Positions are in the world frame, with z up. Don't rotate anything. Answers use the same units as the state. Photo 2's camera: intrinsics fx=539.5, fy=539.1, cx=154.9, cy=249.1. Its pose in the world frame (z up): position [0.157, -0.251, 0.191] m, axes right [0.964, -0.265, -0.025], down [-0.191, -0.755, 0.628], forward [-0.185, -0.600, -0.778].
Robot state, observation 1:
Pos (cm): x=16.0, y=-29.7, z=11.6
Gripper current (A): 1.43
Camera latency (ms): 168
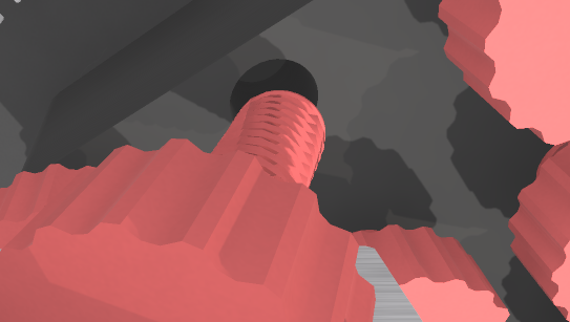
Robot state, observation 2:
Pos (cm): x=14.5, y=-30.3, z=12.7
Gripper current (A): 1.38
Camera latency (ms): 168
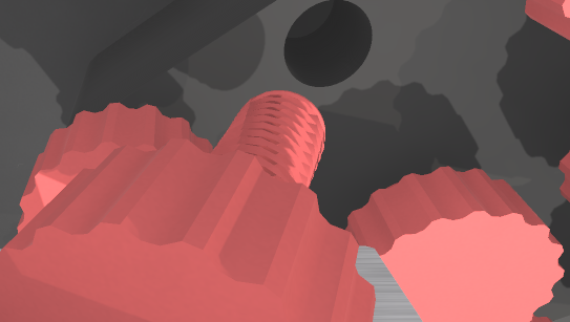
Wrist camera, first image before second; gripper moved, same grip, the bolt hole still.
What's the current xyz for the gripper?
x=14.5, y=-30.3, z=12.7
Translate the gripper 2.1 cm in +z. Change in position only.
x=0.0, y=0.0, z=2.1
